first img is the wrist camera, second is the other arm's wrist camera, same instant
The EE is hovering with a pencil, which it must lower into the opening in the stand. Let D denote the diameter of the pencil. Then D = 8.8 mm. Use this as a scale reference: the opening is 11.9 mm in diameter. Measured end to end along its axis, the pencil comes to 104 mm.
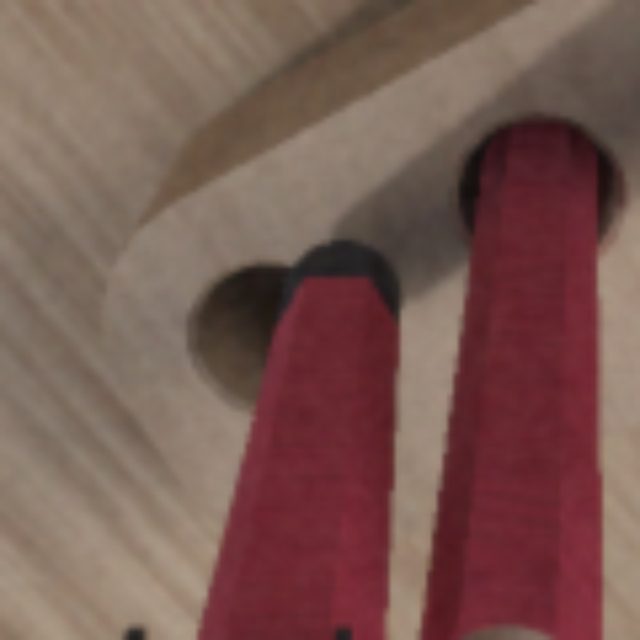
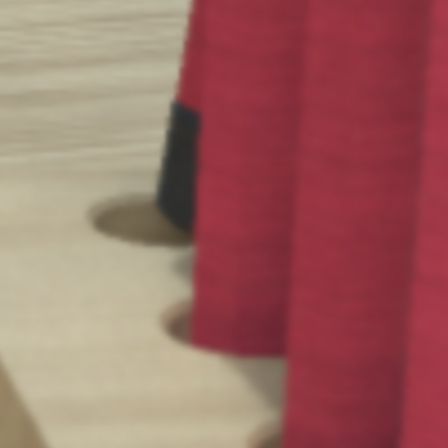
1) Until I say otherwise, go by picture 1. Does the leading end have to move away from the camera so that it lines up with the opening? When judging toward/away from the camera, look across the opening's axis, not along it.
yes
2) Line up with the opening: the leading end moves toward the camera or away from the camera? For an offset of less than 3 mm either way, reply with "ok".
away
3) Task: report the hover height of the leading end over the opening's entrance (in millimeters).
2.5
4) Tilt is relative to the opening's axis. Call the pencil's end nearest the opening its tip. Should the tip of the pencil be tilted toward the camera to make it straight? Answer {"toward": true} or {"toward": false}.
{"toward": true}
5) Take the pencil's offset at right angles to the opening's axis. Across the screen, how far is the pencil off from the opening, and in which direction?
4.1 mm to the right
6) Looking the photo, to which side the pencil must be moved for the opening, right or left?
Left
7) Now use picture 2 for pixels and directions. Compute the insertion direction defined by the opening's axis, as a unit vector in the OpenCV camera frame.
[-0.03, 0.95, 0.32]
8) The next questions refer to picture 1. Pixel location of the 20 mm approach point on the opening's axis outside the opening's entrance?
(234, 451)
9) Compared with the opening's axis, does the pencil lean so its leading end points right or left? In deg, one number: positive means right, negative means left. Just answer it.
-1
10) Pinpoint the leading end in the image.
(343, 294)
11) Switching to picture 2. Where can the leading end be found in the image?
(208, 220)
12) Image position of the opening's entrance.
(167, 219)
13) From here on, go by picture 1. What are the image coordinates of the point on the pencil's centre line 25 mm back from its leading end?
(329, 388)
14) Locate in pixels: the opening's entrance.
(271, 339)
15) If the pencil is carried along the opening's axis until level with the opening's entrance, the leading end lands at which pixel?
(346, 282)
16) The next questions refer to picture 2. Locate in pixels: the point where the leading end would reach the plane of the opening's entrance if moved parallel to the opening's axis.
(206, 250)
